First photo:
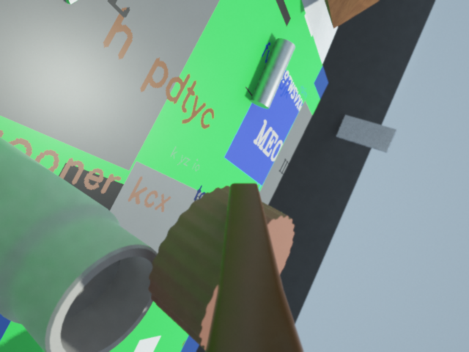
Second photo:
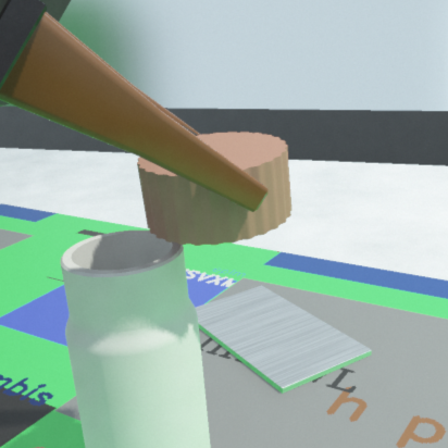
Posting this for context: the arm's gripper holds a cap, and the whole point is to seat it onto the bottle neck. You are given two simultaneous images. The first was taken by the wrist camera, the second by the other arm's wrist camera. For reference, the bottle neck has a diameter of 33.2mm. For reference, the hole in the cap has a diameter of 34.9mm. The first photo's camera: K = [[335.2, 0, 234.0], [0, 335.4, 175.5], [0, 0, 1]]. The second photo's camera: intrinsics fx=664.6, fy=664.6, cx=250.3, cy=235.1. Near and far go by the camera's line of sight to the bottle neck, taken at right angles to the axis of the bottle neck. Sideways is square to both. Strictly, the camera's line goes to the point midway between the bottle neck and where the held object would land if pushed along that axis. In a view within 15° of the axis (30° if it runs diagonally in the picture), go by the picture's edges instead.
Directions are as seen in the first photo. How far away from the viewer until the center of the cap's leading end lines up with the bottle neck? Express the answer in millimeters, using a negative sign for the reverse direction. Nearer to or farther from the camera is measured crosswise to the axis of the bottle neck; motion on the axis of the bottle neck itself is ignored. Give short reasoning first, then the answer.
The first photo: leading end at (203, 247), bottle neck at (113, 305)
The second photo: leading end at (219, 215), bottle neck at (122, 250)
Let g be the gap along the axis, d the offset away from the first photo's camera, and s the offset downward in the first photo
s ≈ -25.7 mm
In the first photo it looks 8.3 mm out along the axis: 0.83 g + 0.56 d + 0.09 s = 8.3
In the second photo it looks 5.9 mm out along the axis: 0.94 g - 0.31 d - 0.16 s = 5.9
Solving: g = 5.5 mm, d = 10.8 mm
So: -10.8
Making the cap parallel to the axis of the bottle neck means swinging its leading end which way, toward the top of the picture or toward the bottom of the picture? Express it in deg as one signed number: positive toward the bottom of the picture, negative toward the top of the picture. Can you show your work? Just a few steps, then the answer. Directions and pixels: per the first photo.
Leading end at (203, 247)
10 mm back along its center line: (229, 265)
If it were straight, that would be at (230, 263)
The difference has a component of 2.0 px toward the bottom of the picture
At about 3.61 px/mm, that's 2.0 / 3.61 = 0.6 mm
Its rear end leans asin(0.6 / 10) = 3° that way, so its leading end points toward the top of the picture
So: 3
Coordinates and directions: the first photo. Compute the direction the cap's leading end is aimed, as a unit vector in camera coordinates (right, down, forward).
[-0.77, -0.41, 0.50]
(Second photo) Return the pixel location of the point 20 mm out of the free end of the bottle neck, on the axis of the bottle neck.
(112, 179)
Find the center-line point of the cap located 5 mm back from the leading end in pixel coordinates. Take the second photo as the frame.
(217, 198)
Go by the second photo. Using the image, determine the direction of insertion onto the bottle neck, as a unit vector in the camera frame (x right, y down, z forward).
[0.06, 0.93, 0.35]
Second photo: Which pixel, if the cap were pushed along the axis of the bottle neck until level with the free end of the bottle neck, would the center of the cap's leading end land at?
(221, 234)
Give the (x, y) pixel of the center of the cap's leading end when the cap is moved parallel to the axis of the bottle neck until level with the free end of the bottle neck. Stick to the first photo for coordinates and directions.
(190, 238)
